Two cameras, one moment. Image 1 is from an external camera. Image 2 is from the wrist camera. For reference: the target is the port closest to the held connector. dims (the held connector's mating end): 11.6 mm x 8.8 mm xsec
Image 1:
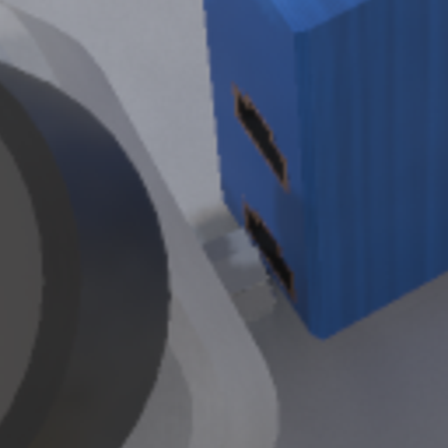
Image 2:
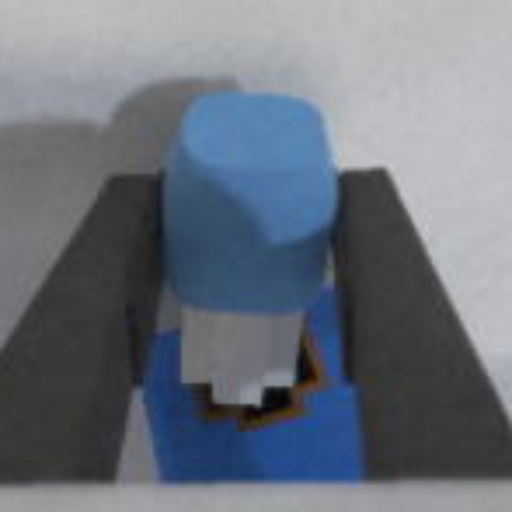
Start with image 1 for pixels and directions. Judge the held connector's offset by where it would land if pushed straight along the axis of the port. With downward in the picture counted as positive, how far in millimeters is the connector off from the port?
+1.7 mm
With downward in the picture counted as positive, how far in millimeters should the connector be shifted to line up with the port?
-1.7 mm
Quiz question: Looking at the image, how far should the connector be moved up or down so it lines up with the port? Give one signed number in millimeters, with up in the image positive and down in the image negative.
+1.7 mm
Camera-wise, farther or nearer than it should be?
Nearer
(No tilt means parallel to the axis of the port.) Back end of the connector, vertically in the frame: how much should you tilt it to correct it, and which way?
6°, down
